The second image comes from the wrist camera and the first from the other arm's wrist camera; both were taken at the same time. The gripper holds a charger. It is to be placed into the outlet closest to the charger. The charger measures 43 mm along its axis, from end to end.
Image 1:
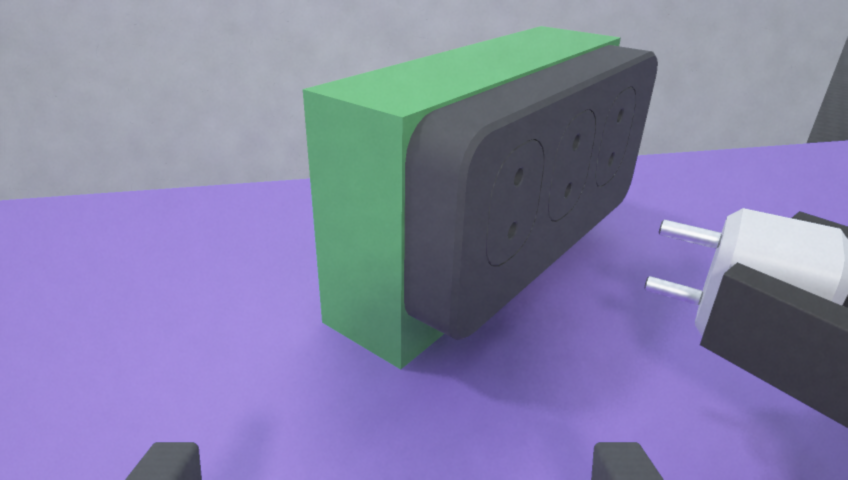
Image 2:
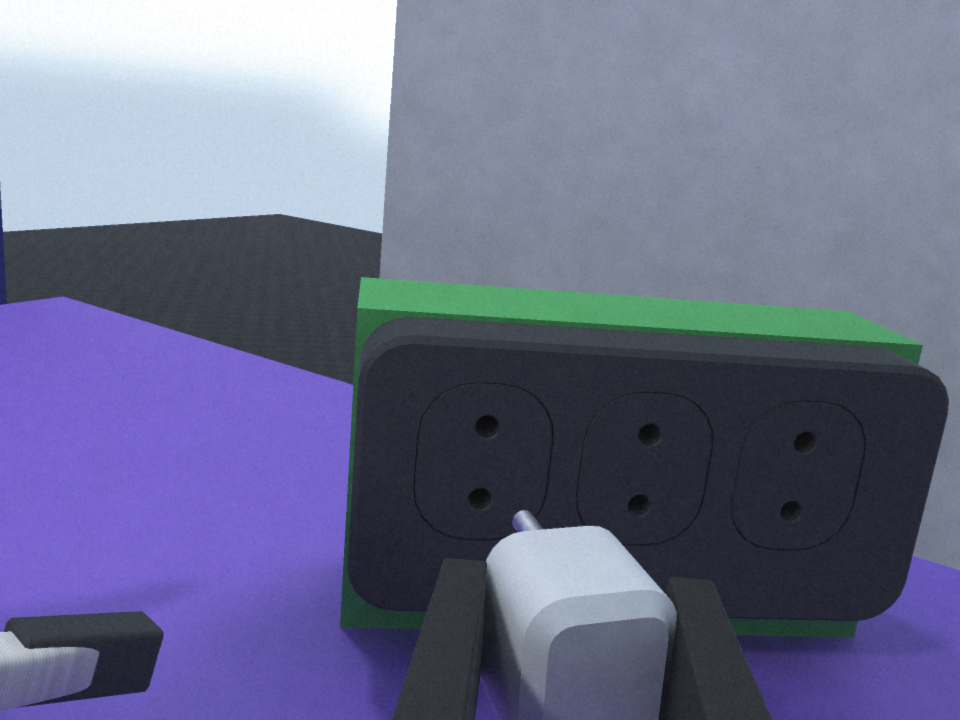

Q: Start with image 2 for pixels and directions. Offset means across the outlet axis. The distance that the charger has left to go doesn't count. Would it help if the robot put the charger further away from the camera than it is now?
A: No
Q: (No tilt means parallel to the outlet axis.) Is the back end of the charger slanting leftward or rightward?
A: It slants rightward.
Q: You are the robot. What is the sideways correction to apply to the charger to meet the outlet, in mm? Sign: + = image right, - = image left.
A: -1.5 mm
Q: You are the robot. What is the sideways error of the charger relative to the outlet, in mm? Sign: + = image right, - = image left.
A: +1.5 mm
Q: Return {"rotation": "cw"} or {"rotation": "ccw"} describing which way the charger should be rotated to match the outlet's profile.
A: {"rotation": "cw"}
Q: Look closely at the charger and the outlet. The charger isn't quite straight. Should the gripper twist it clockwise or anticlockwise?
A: clockwise
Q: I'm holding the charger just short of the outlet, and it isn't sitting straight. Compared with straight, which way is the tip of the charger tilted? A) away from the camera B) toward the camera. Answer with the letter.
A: B
